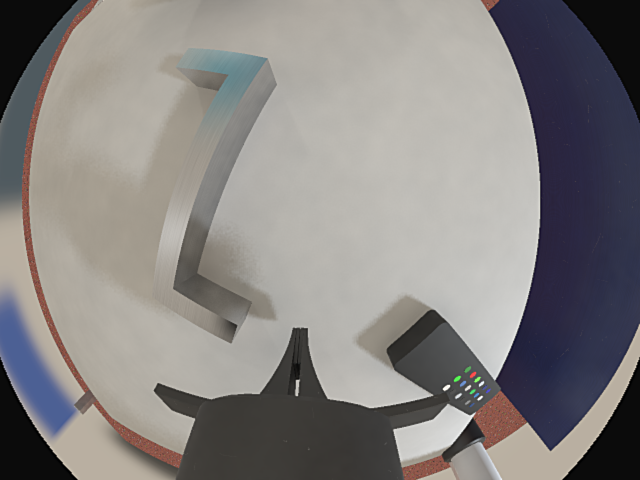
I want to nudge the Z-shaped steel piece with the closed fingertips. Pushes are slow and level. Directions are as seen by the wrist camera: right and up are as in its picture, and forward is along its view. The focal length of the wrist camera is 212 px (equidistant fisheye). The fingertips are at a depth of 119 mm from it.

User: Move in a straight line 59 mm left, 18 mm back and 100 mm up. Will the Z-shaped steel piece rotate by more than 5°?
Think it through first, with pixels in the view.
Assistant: The push goes from [301, 336] to [195, 166].
In the view, it goes mostly up.
The center of mass is at [202, 183].
The push's line passes through the center of mass.
Pushing up, through the center of mass, slides it with almost no turn.
Answer: No.
